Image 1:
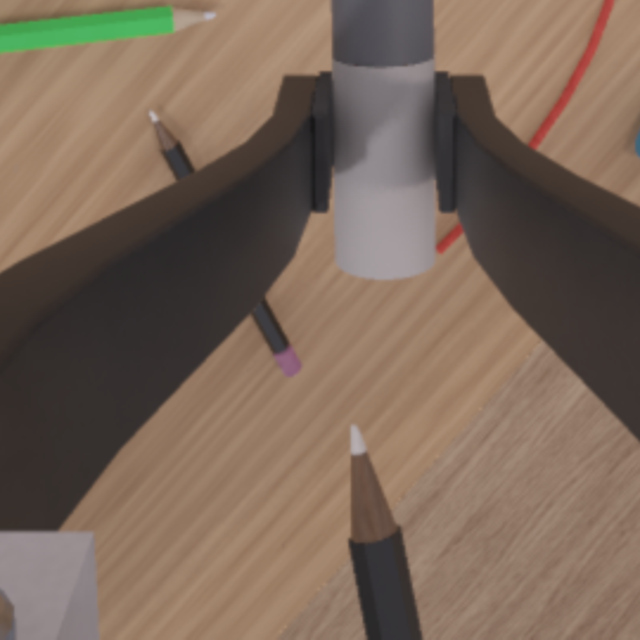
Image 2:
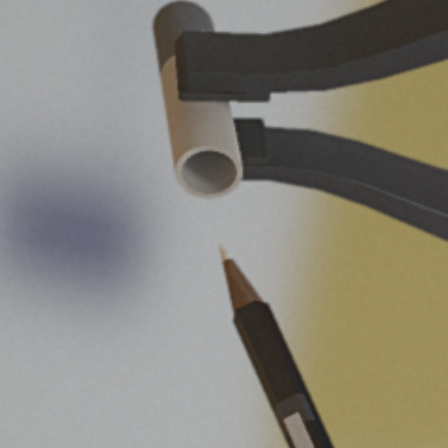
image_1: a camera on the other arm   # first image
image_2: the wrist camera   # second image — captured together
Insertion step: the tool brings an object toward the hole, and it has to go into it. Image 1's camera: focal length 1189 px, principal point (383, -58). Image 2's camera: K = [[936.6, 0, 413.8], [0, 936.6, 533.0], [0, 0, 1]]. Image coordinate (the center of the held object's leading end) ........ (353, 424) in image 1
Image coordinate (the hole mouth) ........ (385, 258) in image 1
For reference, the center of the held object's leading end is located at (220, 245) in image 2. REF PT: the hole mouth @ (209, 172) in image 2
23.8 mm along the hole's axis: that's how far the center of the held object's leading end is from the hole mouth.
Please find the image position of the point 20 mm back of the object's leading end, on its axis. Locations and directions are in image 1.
(382, 576)
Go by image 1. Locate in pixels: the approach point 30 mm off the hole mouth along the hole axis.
(387, 469)
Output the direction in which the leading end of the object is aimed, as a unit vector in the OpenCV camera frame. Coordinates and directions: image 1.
[-0.20, -0.97, 0.12]
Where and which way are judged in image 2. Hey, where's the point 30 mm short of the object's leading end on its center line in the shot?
(284, 386)
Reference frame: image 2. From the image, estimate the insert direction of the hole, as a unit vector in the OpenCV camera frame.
[-0.22, -0.88, 0.43]
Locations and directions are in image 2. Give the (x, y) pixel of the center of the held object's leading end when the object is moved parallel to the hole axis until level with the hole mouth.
(204, 154)
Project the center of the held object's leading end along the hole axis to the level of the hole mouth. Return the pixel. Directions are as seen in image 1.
(351, 257)
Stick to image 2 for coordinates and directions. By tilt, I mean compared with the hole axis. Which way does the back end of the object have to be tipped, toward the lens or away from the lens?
Toward the lens
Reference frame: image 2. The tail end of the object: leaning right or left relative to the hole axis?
Right
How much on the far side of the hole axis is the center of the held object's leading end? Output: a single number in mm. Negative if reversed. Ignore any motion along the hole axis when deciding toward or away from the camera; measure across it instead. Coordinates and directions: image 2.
-4.6
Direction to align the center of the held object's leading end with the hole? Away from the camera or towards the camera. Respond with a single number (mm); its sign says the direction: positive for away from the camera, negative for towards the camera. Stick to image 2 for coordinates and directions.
4.6
